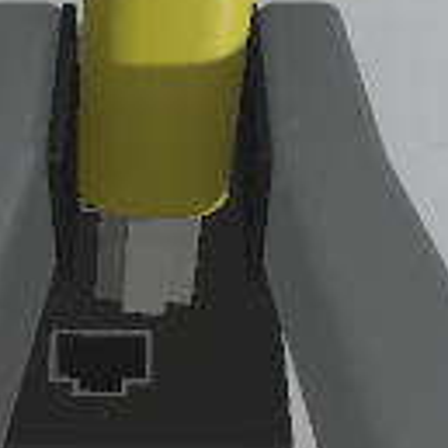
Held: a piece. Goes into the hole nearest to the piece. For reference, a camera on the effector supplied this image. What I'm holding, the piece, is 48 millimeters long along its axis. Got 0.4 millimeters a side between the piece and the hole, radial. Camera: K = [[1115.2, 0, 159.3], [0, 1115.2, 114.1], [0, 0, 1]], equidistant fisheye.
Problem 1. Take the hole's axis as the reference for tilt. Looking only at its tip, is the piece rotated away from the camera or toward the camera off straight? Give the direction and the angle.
Toward the camera, 10°

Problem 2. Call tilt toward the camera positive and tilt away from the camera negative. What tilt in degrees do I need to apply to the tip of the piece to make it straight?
-10°

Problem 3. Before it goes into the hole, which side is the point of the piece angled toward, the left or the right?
It's angled toward the left.
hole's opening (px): (100, 356)
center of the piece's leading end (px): (143, 285)
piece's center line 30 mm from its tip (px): (161, 76)
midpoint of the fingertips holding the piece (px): (159, 66)
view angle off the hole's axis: 36°
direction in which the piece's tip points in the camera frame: [-0.08, 0.84, 0.53]
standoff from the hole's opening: 16.1 mm
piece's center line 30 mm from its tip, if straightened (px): (144, 104)
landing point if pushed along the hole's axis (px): (142, 359)
